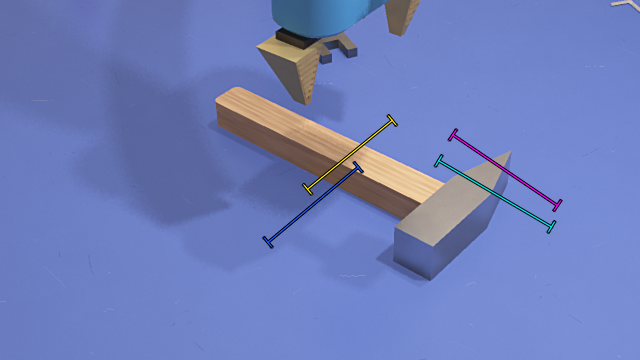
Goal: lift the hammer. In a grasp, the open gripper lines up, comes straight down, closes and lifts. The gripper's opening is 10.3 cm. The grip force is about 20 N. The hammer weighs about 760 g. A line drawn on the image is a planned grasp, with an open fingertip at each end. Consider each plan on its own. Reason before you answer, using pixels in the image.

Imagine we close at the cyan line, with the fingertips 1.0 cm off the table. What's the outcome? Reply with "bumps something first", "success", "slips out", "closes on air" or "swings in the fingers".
Open fingertips: [438, 160] and [551, 226]
Way in: clear.
The fingers overlap it by 2.1 cm from their tips.
Width at the pads: 2.0 cm
Once gripped, the pads press on it about 15° from head-on.
Weight: about 760 g
Center of mass: [439, 209], 4.6 cm horizontally from the middle of where it's gripped
That's more twist than the pads can resist.
Answer: swings in the fingers

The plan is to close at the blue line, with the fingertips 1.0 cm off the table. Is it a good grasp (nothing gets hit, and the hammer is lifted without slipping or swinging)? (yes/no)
Open fingertips: [267, 242] and [358, 167]
Way in: a finger hits the hammer at [363, 156].
Answer: no
